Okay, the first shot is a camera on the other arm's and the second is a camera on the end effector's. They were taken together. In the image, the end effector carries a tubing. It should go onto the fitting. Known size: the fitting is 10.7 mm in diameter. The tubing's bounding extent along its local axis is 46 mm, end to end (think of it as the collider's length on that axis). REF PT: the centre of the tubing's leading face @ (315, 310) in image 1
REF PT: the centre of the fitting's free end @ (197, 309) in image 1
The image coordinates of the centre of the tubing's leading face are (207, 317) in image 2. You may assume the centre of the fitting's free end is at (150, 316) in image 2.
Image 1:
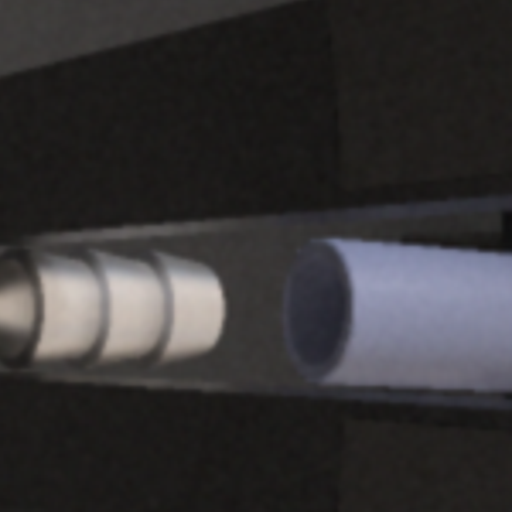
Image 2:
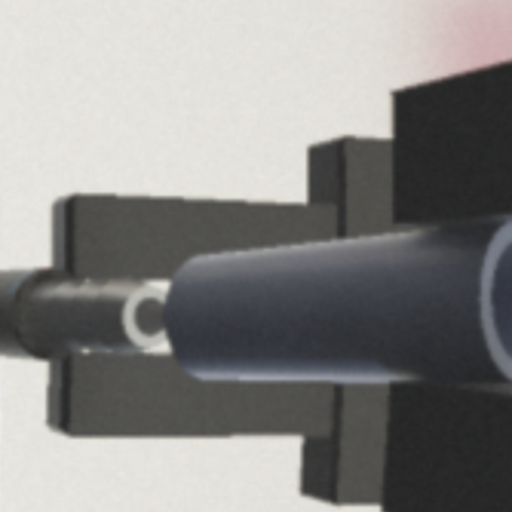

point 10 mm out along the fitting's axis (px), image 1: (270, 309)
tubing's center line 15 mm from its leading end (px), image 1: (417, 316)
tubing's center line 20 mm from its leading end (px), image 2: (326, 311)
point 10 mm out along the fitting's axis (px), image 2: (188, 317)
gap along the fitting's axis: 20 mm
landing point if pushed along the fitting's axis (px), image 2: (126, 315)
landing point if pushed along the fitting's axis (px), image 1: (175, 310)

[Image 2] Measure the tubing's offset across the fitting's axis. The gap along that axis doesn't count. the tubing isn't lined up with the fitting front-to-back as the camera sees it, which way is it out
forward, toward the camera

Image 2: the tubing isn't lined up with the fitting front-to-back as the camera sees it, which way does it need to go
back, away from the camera

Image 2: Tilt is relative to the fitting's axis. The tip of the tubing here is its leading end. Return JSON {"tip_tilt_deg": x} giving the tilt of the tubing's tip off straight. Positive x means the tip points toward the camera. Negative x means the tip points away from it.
{"tip_tilt_deg": 8}

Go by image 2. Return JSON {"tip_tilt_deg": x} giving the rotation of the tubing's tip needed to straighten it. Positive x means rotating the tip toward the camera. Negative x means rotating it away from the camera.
{"tip_tilt_deg": -8}

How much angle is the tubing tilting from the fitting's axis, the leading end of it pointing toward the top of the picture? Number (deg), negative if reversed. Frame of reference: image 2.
-2
